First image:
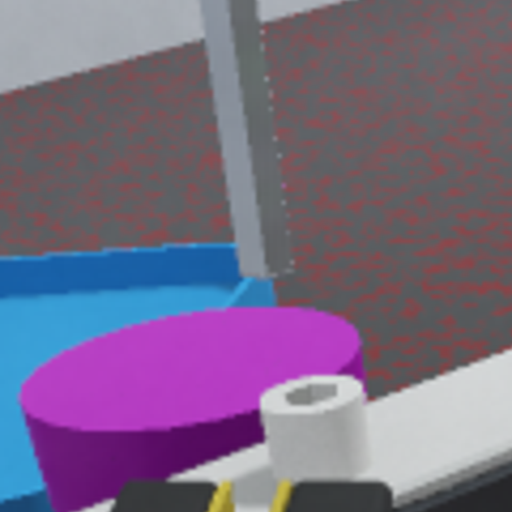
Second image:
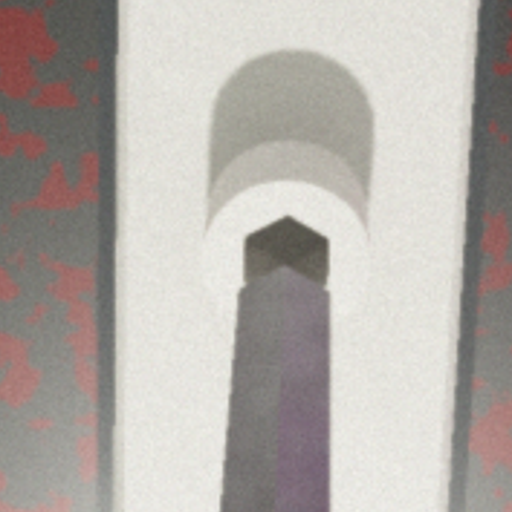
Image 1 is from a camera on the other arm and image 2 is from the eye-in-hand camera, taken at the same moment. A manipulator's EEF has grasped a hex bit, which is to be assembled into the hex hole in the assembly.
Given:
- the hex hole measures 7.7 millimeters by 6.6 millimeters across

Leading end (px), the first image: (267, 271)
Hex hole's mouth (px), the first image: (311, 394)
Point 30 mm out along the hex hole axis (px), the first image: (269, 160)
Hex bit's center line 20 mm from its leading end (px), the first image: (243, 106)
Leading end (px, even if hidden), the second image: (283, 311)
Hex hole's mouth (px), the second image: (286, 260)
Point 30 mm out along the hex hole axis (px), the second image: (281, 430)
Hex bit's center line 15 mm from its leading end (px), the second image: (279, 410)
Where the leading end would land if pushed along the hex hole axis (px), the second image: (286, 225)
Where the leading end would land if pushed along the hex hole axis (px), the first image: (291, 401)

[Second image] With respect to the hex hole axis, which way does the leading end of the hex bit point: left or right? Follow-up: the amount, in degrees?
0°

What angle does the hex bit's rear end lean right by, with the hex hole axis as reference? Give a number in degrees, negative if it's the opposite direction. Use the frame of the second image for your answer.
0

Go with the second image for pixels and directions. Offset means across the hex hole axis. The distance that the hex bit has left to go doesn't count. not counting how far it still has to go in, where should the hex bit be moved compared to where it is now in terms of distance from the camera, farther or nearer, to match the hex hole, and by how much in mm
farther, 2.9 mm

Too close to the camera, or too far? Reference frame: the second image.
Too close.

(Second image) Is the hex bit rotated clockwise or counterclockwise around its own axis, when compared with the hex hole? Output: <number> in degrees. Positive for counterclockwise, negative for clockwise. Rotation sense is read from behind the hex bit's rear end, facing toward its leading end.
0

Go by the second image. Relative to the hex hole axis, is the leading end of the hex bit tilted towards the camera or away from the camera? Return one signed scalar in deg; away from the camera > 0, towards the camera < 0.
-2
